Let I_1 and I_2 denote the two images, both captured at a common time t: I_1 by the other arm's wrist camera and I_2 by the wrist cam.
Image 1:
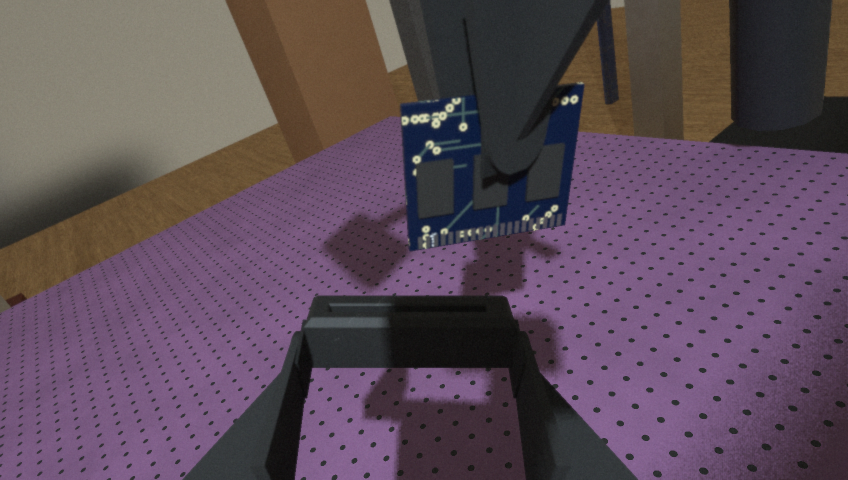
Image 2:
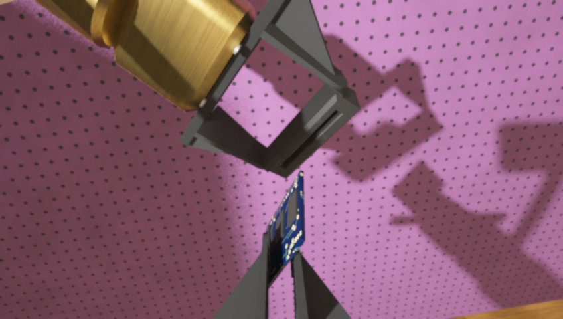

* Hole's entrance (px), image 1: (408, 307)
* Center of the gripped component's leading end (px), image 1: (488, 237)
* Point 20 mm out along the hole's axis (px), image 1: (408, 244)
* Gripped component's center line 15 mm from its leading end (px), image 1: (490, 185)
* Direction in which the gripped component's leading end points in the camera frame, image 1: [0.05, 0.84, 0.54]
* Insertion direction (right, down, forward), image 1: [0.00, 0.90, 0.44]
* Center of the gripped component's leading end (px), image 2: (283, 200)
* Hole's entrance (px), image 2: (308, 142)
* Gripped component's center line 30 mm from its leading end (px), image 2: (281, 253)
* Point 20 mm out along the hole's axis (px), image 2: (312, 172)
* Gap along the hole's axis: 23 mm
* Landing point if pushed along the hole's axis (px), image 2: (281, 166)
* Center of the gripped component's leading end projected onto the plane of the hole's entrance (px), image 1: (483, 309)
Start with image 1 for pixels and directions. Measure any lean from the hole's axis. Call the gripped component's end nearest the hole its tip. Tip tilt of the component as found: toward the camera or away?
As found, the tip is tilted 7° away from the camera.
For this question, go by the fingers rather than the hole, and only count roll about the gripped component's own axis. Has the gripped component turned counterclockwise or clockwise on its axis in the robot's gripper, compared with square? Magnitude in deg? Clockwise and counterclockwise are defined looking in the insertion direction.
Clockwise, 23°
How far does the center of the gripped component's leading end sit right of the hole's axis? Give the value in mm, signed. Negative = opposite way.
21
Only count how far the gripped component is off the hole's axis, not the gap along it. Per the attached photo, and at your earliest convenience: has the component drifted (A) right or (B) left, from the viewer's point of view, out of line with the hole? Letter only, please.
A
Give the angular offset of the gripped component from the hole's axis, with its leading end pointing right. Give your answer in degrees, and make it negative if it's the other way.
2
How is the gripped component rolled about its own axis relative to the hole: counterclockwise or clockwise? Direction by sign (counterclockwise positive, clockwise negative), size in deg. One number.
13
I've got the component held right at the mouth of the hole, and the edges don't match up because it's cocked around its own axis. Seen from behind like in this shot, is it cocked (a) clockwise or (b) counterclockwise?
b
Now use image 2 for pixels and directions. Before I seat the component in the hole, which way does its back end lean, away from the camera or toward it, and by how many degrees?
Toward the camera, by 7 degrees.
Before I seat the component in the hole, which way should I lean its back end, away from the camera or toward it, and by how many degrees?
Away from the camera, by 7 degrees.
